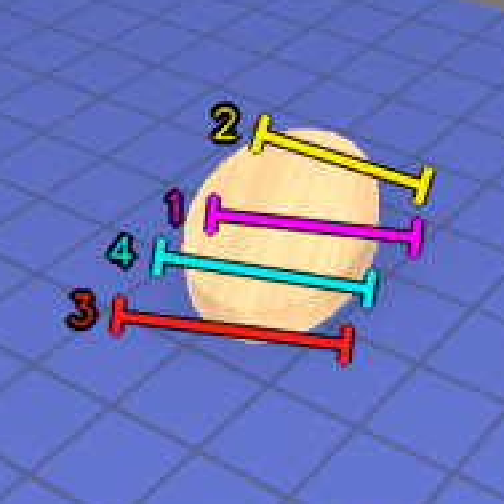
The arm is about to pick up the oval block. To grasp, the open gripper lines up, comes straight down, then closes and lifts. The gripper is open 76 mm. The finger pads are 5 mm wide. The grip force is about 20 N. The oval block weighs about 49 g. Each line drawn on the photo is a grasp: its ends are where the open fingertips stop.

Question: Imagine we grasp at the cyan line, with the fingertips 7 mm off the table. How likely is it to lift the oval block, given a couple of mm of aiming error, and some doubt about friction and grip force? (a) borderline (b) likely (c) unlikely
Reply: b
